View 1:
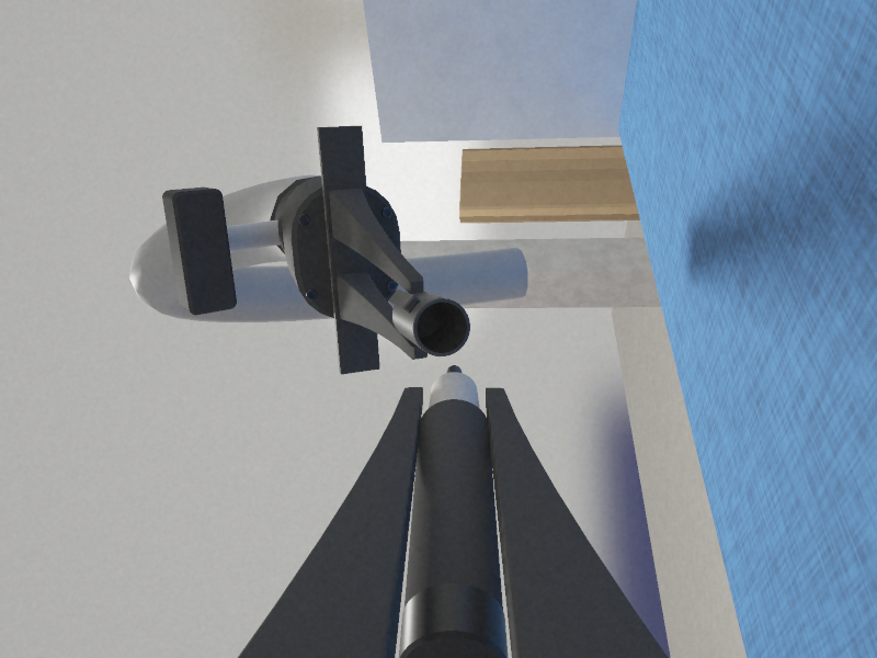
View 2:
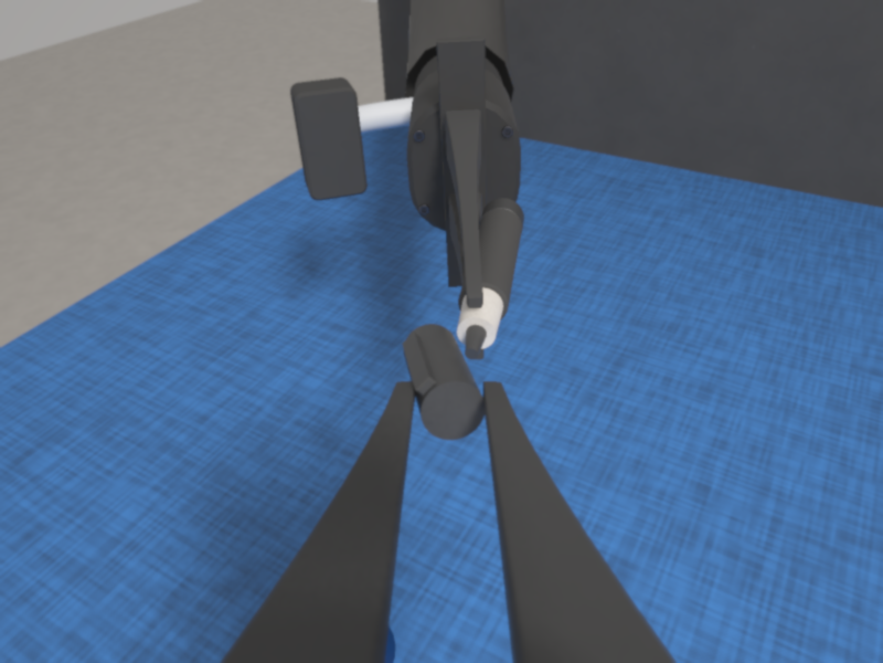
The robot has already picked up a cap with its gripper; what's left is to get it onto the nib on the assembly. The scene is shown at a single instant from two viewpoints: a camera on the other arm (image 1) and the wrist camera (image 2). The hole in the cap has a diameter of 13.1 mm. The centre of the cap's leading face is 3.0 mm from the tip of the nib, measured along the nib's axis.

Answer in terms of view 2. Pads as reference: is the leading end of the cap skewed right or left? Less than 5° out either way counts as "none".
Left
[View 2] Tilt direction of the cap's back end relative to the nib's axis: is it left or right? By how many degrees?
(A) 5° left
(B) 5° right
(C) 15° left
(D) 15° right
D
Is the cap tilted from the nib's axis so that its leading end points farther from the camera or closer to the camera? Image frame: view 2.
Farther
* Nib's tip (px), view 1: (454, 371)
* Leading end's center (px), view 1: (442, 327)
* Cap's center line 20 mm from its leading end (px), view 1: (427, 320)
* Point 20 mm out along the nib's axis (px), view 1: (454, 336)
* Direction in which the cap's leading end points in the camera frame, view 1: [0.20, 0.11, -0.97]
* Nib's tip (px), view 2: (471, 354)
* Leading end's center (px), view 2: (430, 348)
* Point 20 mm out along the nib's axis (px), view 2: (460, 400)
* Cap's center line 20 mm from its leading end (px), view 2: (441, 378)
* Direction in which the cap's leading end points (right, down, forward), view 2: [-0.16, -0.35, 0.92]
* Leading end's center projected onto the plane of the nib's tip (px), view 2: (432, 342)
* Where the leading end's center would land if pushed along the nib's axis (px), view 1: (441, 332)
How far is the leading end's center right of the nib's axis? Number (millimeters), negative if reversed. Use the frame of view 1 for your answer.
-3.4
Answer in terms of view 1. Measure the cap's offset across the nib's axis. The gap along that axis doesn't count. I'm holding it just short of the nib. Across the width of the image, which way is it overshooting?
To the left.
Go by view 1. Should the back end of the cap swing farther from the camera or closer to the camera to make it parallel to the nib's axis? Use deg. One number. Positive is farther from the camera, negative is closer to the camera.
-20
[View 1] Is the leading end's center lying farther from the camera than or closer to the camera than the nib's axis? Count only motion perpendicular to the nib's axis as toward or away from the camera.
Closer
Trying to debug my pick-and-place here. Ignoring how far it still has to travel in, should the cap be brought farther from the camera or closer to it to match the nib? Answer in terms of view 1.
Farther
